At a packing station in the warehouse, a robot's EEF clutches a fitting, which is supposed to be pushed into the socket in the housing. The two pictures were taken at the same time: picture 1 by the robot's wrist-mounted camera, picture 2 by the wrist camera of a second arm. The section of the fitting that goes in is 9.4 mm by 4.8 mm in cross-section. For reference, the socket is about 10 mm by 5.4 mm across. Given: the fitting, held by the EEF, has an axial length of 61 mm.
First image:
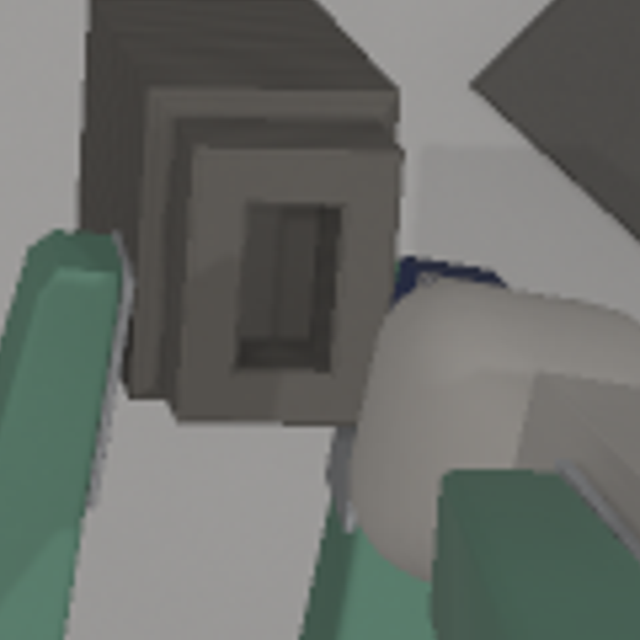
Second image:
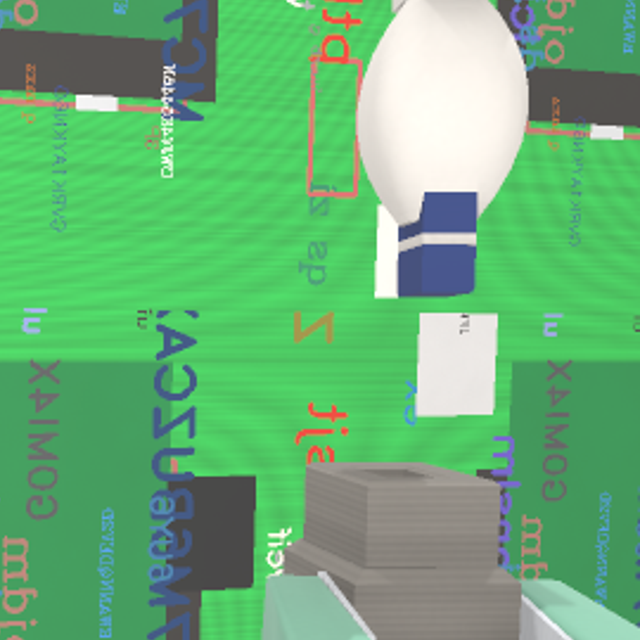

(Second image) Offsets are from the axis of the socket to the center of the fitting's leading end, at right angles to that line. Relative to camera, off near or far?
Far
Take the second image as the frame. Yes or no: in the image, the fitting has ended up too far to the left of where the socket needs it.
No
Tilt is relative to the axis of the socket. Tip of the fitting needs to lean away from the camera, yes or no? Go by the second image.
Yes
